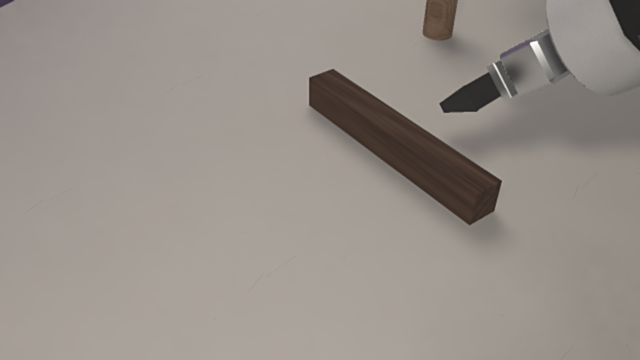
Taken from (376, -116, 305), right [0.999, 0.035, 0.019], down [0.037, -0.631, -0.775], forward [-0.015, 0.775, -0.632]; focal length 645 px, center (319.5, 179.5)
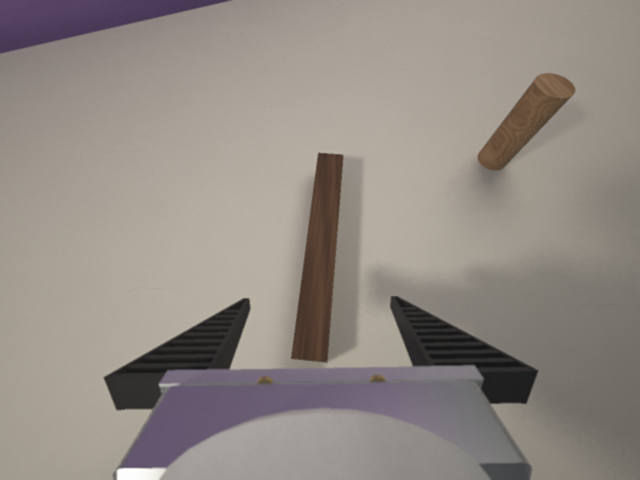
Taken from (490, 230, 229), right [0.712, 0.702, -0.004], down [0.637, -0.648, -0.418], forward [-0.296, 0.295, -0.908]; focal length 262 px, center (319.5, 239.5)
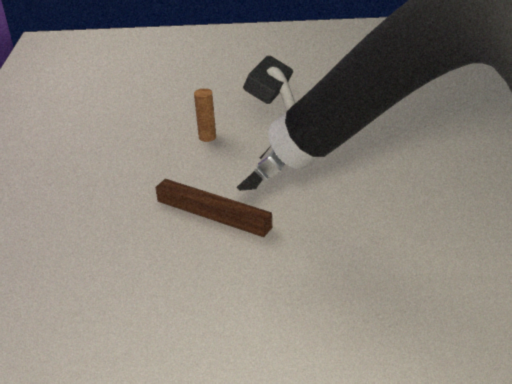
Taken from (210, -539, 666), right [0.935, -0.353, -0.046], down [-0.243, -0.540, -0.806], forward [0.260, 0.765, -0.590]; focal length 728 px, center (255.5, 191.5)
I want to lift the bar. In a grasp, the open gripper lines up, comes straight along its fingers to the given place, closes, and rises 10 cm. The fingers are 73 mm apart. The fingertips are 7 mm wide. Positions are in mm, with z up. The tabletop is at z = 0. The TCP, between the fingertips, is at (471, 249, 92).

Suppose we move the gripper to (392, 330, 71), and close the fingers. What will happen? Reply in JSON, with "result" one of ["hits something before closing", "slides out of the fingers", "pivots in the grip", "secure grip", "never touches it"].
{"result": "never touches it"}

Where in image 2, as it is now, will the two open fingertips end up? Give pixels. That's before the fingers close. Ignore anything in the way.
(274, 161) and (369, 160)

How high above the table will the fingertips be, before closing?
71 mm
